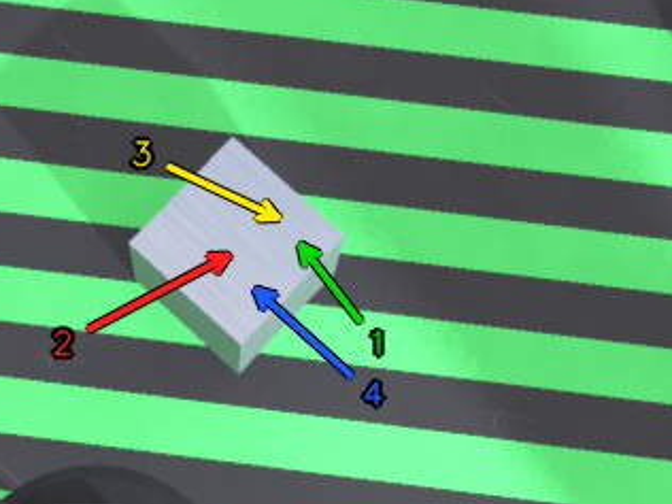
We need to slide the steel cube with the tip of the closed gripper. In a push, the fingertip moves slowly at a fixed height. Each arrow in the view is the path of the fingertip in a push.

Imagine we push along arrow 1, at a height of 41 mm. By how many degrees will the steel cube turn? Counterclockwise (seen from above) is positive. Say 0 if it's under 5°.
13
